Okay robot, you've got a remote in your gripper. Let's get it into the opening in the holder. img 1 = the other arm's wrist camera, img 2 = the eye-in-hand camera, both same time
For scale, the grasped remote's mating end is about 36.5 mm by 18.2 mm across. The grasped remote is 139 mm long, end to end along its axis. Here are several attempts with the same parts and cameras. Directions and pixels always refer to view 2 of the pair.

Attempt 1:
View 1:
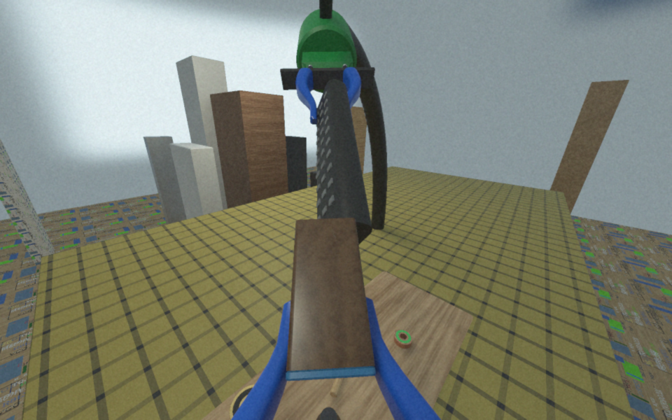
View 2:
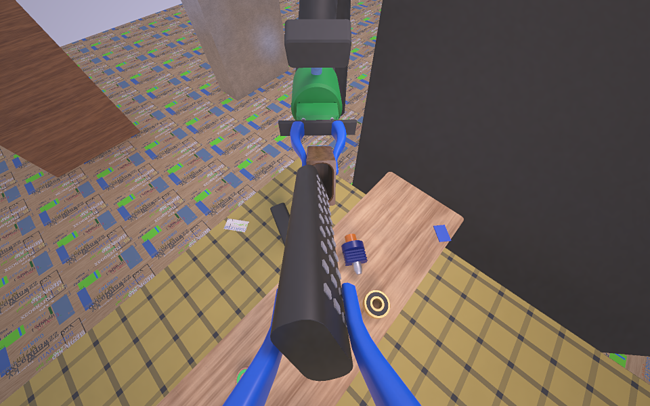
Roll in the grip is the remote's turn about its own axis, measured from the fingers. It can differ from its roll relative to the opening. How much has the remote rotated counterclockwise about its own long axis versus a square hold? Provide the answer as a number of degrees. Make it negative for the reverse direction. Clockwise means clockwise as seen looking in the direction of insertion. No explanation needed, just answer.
23
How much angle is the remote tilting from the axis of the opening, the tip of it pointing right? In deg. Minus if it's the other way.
0
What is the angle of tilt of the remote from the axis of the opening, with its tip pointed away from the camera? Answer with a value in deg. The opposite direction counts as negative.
0

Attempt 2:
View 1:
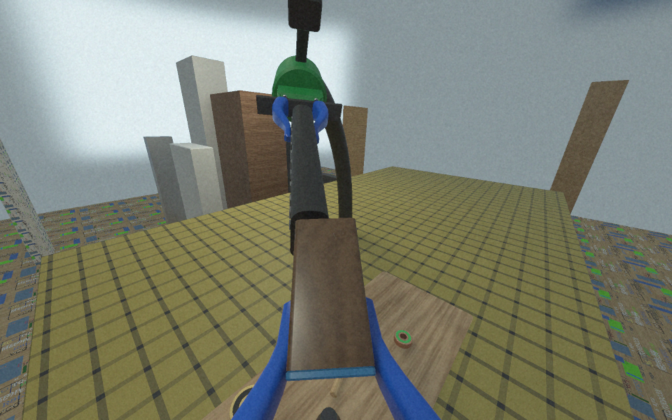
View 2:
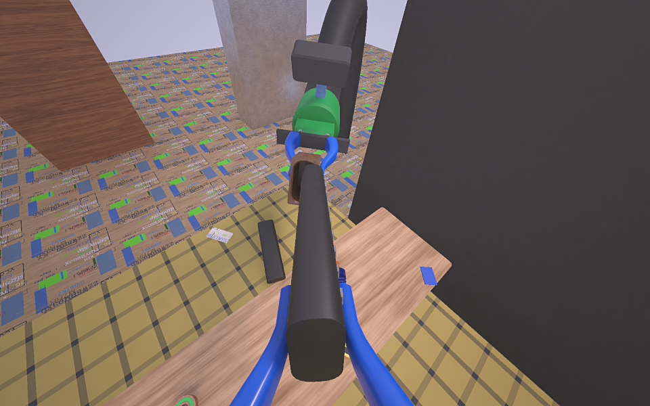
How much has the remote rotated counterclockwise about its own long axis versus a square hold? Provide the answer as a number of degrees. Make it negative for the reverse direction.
0
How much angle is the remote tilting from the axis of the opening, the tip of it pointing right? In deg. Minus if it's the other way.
-3
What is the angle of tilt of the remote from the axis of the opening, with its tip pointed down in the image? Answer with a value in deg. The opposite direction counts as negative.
-10

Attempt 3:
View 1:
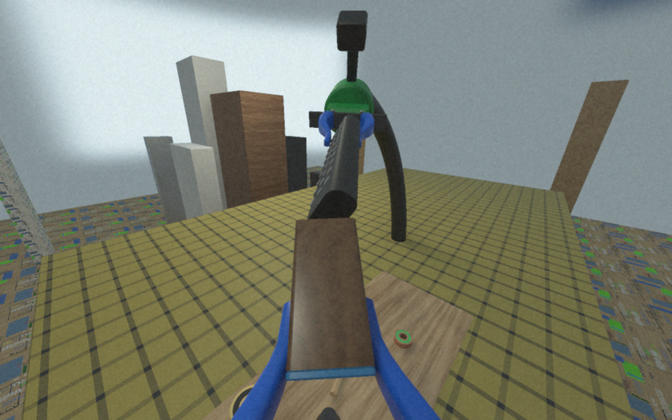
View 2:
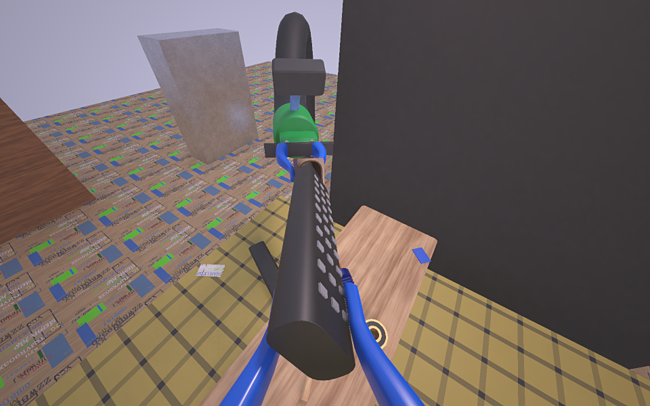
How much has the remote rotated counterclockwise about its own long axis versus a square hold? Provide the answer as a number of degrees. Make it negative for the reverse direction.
29
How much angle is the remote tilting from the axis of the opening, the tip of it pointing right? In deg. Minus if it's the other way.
8
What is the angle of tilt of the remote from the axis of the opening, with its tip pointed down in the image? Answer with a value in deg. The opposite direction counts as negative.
-16

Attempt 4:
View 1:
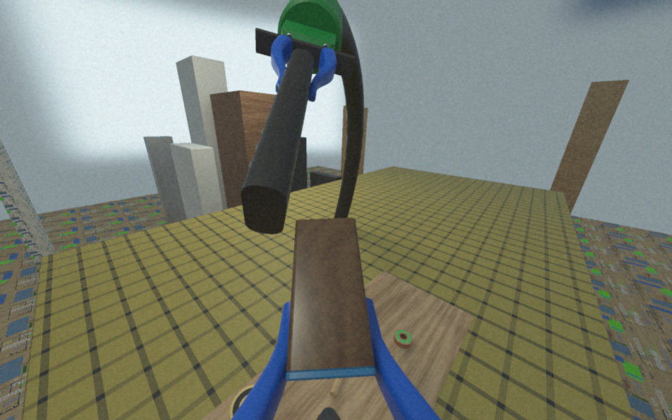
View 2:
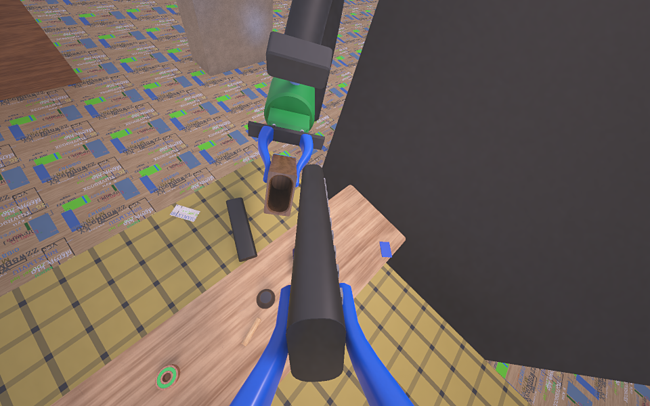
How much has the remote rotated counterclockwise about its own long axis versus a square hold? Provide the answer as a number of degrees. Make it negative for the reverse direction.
0
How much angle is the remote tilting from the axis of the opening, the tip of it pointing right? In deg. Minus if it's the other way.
4
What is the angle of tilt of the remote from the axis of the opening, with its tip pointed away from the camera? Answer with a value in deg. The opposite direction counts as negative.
1

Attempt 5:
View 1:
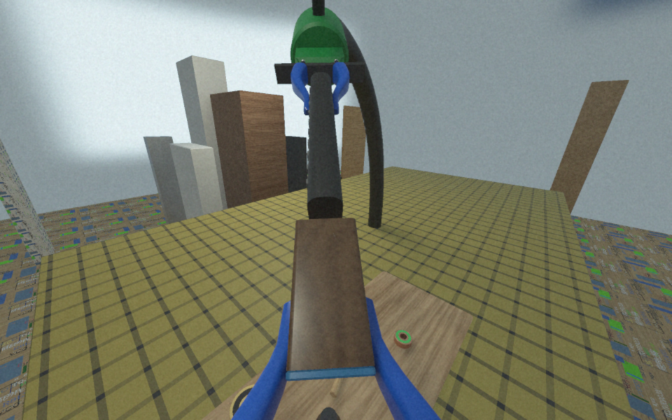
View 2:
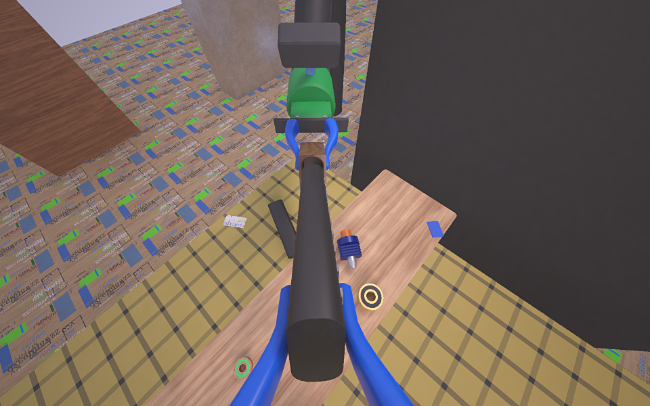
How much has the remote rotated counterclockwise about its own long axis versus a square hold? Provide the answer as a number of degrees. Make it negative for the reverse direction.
0
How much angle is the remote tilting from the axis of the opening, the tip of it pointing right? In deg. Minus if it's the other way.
0
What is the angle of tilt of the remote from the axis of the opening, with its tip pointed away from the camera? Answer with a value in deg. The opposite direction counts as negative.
0

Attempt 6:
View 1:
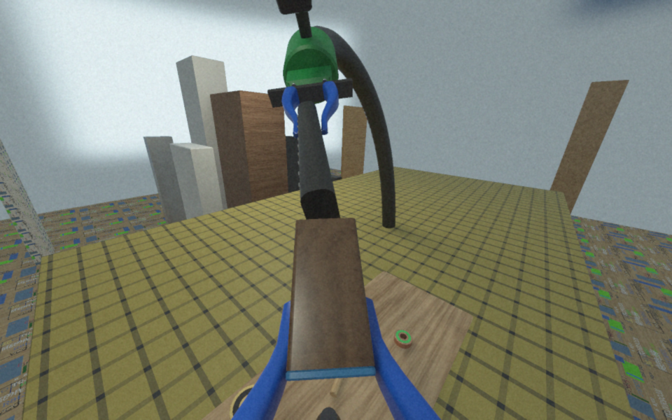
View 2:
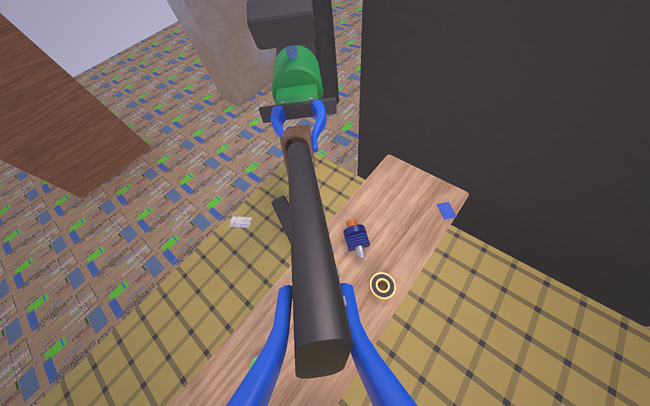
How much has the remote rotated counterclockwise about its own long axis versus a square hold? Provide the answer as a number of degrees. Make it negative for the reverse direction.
-3
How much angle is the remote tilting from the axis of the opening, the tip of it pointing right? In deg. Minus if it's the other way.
-8
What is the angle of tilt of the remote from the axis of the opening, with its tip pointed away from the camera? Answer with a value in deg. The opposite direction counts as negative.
-9
